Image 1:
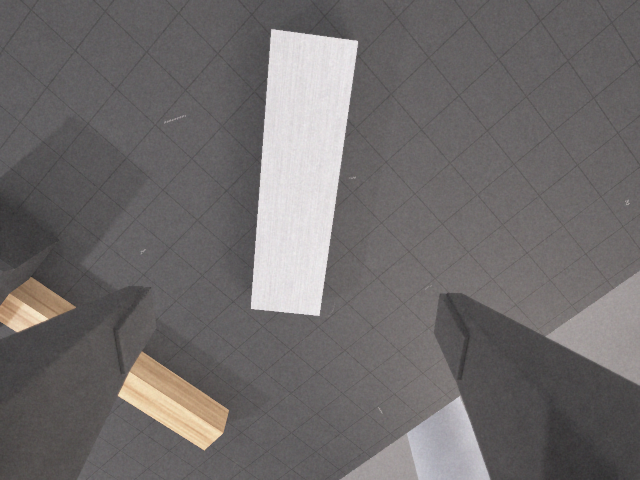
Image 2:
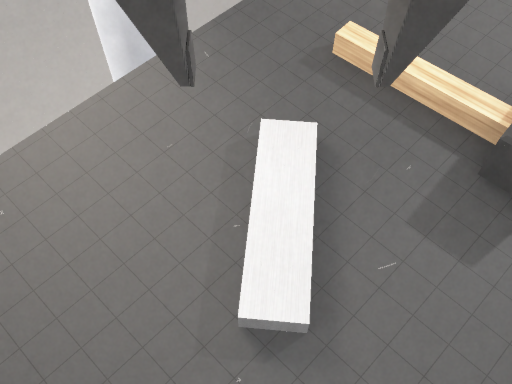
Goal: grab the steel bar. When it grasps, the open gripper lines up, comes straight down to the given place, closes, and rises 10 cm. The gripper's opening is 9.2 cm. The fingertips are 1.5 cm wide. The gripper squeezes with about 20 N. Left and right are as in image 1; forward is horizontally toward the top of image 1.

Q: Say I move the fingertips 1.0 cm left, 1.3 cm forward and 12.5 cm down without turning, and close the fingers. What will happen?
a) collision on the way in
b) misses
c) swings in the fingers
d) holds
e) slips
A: d

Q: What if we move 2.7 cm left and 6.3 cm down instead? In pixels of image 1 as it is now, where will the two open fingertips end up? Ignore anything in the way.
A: (144, 237) and (343, 241)

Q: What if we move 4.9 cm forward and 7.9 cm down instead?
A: (199, 122) and (401, 128)

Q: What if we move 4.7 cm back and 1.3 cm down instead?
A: (182, 395) and (416, 399)

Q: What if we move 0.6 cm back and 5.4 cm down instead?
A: (199, 257) and (404, 262)

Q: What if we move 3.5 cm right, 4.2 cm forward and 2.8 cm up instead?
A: (237, 207) and (633, 217)

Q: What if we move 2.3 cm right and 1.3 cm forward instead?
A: (220, 269) and (511, 276)
